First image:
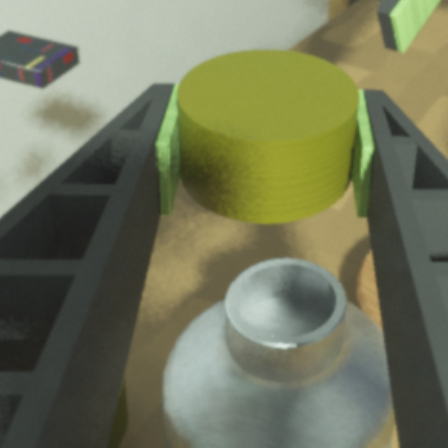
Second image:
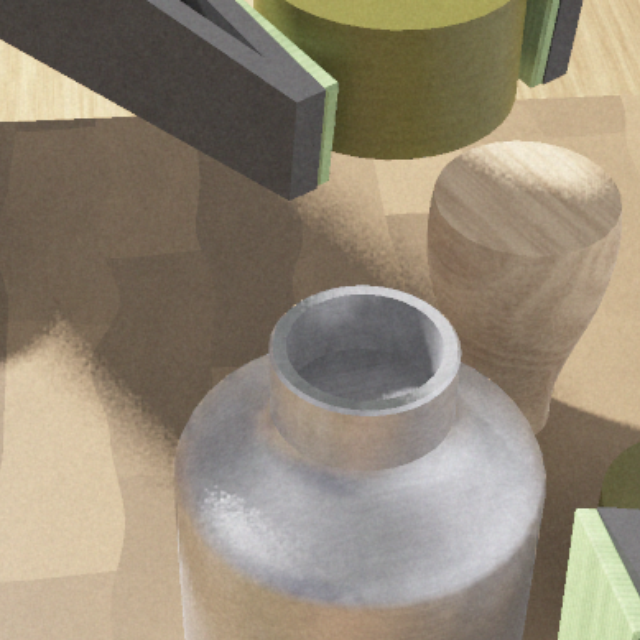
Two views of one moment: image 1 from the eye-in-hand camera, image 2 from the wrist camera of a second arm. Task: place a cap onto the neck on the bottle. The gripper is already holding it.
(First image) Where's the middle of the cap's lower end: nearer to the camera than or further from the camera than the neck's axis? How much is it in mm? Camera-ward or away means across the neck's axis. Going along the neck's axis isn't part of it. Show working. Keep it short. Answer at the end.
The first image: leading end at (267, 169), neck at (286, 298)
The second image: leading end at (385, 83), neck at (365, 345)
Let g be the gap along the axis, d the offset away from the first image's camera, and s the offset to the right in the first image
s ≈ -5.8 mm
In the first image it looks 27.6 mm out along the axis: 0.7 g + 0.71 d + 0.01 s = 27.6
In the second image it looks 37.8 mm out along the axis: 0.74 g - 0.51 d - 0.43 s = 37.8
Solving: g = 44.4 mm, d = -4.8 mm
=> Nearer, 4.8 mm
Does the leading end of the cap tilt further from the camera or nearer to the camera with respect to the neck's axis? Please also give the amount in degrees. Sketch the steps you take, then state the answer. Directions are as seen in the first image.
Leading end at (267, 169)
20 mm back along its center line: (269, 92)
If it were straight, that would be at (269, 92)
The difference has a component of 0.0 px nearer to the camera
At about 2.42 px/mm, that's 0.0 / 2.42 = 0.0 mm
Its tail end leans asin(0.0 / 20) = 0° that way
=> 0°
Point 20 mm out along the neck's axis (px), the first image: (289, 238)
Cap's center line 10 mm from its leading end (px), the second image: (388, 21)
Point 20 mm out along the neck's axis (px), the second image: (369, 247)
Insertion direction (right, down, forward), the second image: [-0.04, 0.68, 0.73]
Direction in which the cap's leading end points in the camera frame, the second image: [-0.04, 0.68, 0.73]
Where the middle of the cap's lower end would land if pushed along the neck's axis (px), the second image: (374, 315)
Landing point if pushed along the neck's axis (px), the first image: (263, 312)
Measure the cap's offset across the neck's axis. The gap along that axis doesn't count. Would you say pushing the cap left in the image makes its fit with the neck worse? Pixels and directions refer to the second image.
No
